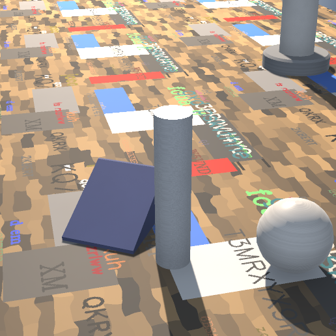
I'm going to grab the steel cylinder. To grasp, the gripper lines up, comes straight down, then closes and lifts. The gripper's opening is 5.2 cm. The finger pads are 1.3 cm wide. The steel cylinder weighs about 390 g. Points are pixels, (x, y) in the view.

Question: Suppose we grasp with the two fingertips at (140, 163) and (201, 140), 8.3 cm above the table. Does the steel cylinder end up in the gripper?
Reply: Yes
